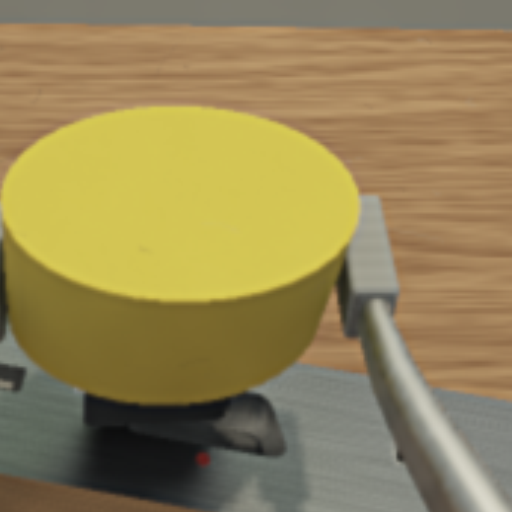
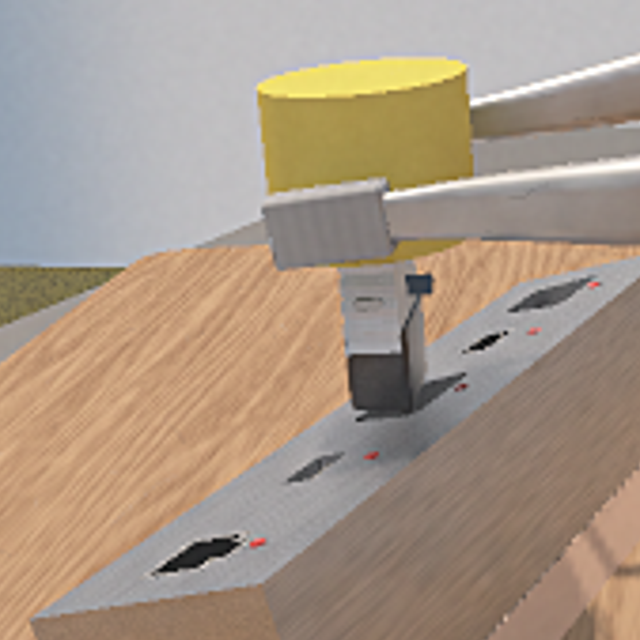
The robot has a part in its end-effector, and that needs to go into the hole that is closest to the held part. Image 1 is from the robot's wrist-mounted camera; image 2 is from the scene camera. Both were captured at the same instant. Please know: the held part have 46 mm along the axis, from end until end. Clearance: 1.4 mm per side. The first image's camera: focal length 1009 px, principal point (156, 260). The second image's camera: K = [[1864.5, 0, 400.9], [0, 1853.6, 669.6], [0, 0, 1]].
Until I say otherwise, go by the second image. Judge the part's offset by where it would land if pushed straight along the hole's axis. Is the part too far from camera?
No
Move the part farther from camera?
Yes
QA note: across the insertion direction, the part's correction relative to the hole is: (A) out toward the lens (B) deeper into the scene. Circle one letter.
B
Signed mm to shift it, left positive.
-2.8 mm
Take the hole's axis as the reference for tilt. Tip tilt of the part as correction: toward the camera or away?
As correction, the tip should be tilted 6° toward the camera.
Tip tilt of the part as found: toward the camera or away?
As found, the tip is tilted 6° away from the camera.
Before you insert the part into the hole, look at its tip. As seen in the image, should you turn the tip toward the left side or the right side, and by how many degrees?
The right side, 11 degrees
